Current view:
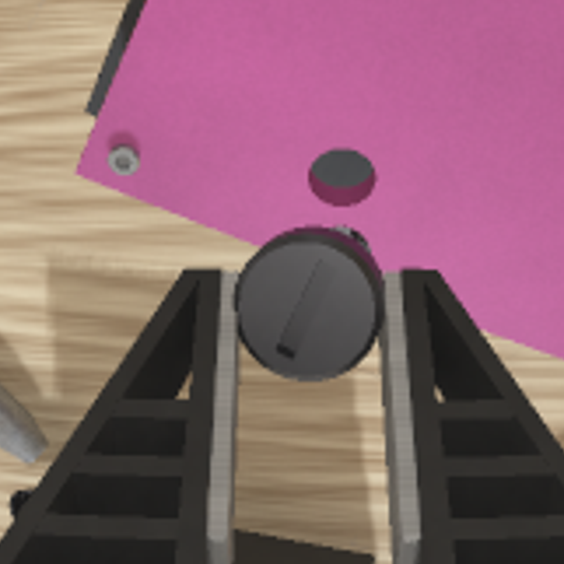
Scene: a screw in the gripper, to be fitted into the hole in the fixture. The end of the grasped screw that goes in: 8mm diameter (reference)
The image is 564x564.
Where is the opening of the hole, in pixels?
(342, 177)
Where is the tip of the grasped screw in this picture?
(340, 256)
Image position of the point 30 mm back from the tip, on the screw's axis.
(311, 302)
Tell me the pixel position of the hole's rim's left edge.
(308, 177)
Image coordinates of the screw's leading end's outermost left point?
(310, 255)
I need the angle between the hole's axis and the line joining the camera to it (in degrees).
31.0°
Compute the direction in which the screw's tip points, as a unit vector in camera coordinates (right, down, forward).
[0.13, 0.01, 0.99]
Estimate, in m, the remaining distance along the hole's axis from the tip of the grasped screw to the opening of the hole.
0.019 m
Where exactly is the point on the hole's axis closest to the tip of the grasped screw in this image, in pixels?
(340, 255)
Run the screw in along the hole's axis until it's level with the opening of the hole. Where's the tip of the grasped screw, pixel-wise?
(342, 179)
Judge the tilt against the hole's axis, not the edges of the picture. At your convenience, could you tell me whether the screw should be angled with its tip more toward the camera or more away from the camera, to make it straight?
Toward
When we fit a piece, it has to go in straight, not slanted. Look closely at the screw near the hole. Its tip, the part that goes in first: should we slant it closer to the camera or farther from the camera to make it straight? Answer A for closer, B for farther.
A
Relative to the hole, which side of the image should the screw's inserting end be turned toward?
Left
